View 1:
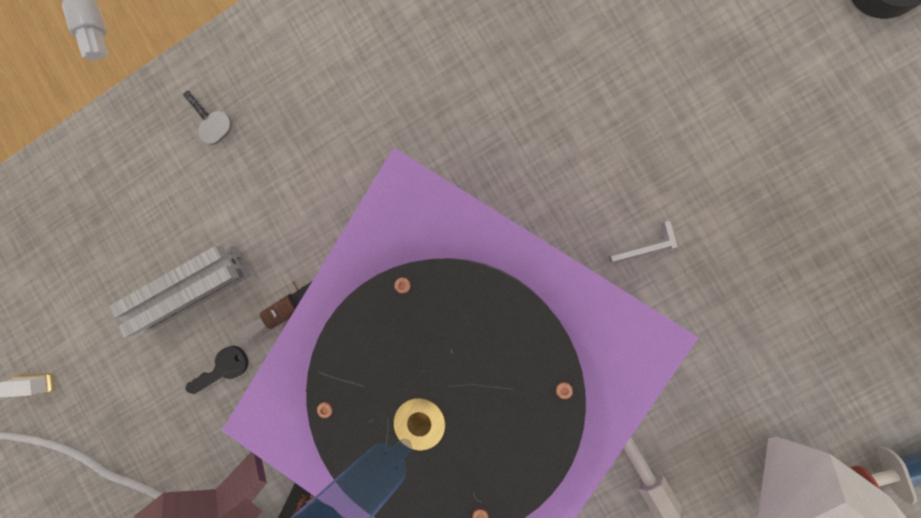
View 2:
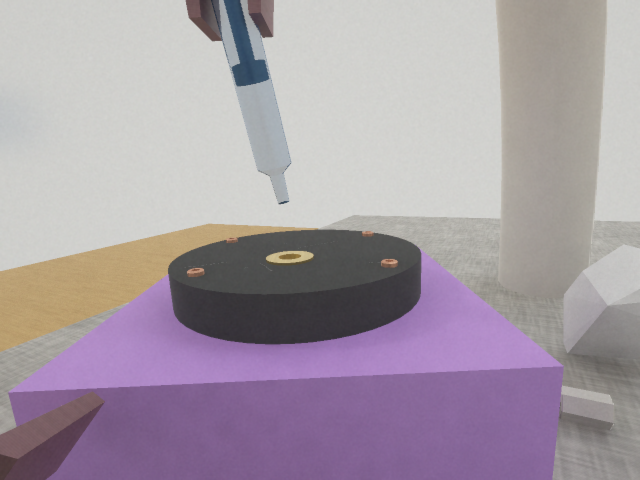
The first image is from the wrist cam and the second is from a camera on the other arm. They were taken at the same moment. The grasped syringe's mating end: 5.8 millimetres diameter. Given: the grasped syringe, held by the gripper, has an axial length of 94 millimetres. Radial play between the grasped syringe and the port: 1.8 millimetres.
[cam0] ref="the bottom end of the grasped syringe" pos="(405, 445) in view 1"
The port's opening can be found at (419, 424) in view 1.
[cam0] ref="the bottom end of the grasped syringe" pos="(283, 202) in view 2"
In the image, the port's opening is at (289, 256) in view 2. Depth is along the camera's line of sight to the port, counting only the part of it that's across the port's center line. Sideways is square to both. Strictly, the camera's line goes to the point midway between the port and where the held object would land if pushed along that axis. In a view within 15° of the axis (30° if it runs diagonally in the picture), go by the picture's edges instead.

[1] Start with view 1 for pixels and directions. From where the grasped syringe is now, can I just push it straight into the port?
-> Not yet. Tilt the grasped syringe's tail end 10.4° to the right and 5.7° nearer to the camera, pivoting on its tip. Shift the grasped syringe 1 mm further from the camera. Then push it straight in.
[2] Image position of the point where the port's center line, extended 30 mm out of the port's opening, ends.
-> (400, 461)
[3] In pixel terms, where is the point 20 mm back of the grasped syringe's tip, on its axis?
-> (376, 475)
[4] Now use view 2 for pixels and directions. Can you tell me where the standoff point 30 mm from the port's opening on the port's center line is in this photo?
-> (284, 182)
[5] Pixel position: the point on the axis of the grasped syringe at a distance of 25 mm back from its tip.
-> (267, 139)
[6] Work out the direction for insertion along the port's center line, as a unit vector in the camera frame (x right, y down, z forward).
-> [0.05, 0.98, 0.21]
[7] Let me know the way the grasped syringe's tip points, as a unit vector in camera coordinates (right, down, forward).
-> [0.21, 0.92, 0.32]
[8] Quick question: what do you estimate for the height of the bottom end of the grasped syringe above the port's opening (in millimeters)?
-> 22
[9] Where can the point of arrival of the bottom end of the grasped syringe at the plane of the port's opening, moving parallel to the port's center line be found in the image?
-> (287, 255)
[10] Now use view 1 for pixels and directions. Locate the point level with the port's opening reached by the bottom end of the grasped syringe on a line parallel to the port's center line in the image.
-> (418, 420)
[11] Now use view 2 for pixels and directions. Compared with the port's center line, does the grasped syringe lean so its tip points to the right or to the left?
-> Right
